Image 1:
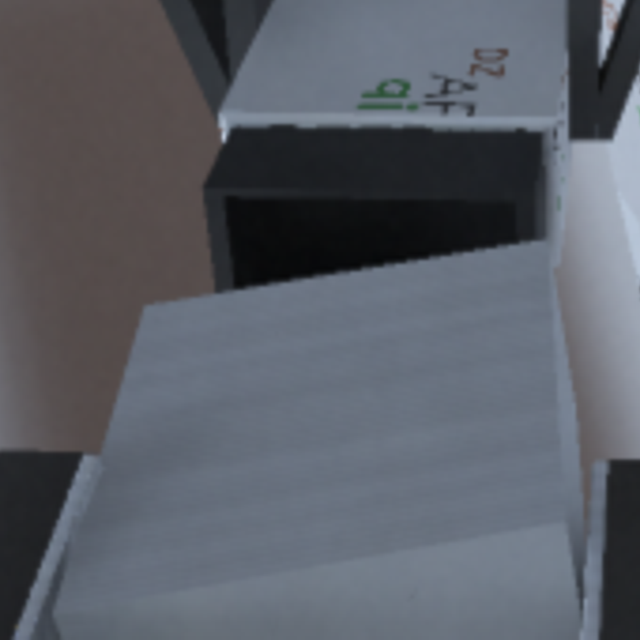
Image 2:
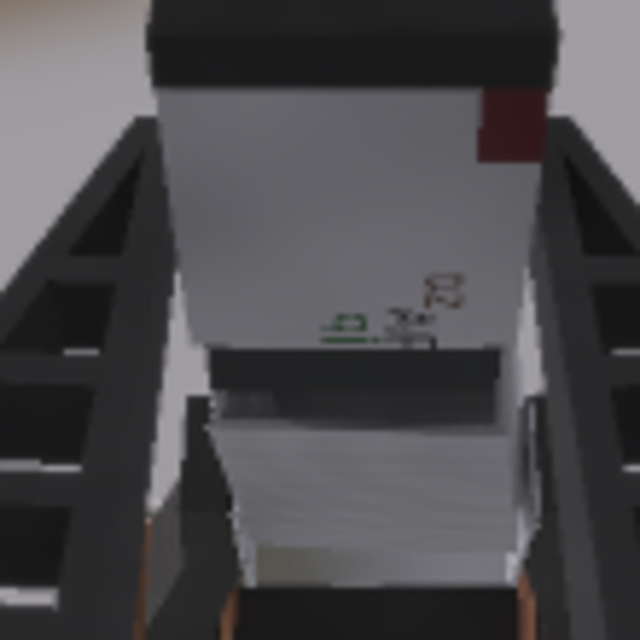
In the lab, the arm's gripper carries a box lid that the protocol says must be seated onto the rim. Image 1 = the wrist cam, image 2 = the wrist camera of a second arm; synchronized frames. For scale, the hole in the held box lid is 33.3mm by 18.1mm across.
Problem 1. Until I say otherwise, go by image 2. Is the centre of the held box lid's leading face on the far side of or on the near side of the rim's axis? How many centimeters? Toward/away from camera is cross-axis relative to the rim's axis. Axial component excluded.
far side, 0.29 cm

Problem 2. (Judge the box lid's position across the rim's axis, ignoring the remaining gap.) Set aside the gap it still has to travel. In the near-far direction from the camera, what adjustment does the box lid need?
Move it nearer the camera.

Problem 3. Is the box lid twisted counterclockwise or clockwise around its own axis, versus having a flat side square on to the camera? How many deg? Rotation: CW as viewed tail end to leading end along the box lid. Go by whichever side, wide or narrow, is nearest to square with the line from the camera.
counterclockwise, 16°

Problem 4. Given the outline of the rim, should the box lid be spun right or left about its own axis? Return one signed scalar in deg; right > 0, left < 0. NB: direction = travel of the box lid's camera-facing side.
+7

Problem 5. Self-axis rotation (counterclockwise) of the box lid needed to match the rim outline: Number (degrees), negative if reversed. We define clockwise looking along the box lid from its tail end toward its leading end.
-7

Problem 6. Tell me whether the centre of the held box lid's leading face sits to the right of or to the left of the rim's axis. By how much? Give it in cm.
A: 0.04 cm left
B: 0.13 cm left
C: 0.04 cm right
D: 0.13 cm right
D

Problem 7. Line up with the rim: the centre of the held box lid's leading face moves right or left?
left

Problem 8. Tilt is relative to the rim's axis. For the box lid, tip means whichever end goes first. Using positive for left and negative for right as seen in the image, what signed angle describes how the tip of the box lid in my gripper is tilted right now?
7°

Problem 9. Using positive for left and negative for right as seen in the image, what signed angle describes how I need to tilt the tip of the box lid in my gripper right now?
-7°

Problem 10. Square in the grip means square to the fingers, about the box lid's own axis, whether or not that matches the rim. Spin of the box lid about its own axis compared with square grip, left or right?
left

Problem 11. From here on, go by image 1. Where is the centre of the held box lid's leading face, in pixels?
[369, 357]

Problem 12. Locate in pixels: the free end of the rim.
[374, 260]

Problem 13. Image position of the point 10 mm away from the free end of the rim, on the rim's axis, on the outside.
[352, 336]

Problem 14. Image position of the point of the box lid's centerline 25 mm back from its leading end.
[345, 606]

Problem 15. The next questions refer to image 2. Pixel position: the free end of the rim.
[353, 333]

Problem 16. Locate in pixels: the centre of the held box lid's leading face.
[364, 361]

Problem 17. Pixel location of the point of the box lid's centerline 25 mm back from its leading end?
[386, 467]

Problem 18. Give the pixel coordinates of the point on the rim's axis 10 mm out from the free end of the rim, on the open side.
[353, 383]

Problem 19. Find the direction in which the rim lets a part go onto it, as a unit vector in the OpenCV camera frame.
[0.00, -0.77, -0.64]

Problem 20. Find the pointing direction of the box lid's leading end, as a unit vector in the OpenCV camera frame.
[-0.13, -0.76, -0.63]

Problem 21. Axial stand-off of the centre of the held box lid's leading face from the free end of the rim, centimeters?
0.95 cm

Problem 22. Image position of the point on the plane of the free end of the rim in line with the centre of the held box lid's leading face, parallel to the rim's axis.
[364, 314]

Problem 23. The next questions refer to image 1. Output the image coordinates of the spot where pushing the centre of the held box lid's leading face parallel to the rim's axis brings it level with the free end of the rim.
[388, 283]
